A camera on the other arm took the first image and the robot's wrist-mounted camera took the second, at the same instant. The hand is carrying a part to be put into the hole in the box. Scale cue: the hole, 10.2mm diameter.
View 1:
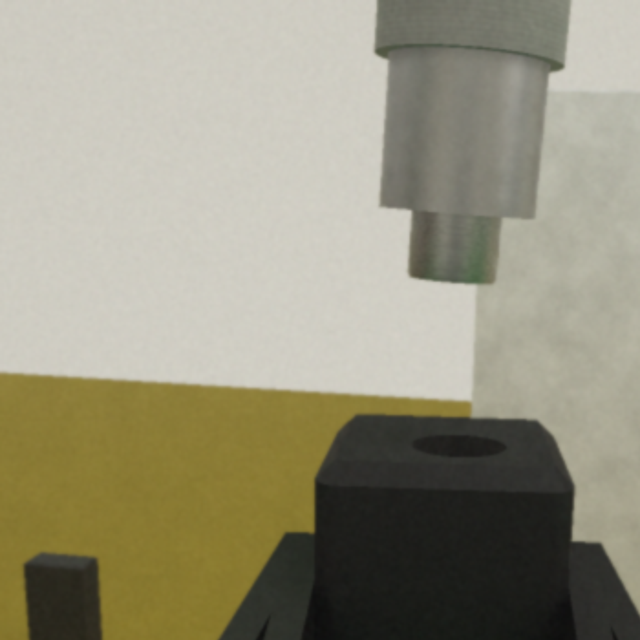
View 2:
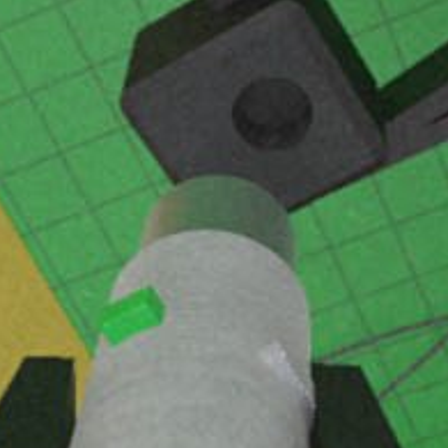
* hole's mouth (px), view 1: (458, 445)
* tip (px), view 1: (451, 279)
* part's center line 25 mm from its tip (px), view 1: (471, 38)
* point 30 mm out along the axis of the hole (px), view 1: (469, 153)
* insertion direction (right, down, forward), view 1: [-0.03, 0.97, 0.23]
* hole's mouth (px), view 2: (272, 114)
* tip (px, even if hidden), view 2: (223, 215)
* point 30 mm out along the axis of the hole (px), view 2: (273, 235)
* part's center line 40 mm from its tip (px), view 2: (195, 420)
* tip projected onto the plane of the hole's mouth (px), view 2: (227, 150)
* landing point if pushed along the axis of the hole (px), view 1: (446, 429)
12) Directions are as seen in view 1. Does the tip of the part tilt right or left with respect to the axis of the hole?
left
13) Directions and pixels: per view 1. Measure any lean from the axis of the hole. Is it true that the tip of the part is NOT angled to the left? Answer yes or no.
no
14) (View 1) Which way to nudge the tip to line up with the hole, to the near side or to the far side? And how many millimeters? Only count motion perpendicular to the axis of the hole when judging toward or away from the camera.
near side, 7.5 mm
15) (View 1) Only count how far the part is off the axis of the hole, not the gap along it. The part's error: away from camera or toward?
Away from the camera.
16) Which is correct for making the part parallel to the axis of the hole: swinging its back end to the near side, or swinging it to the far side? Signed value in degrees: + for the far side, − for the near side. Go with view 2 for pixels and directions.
2.2
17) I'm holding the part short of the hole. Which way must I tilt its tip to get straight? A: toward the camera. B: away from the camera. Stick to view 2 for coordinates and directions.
A
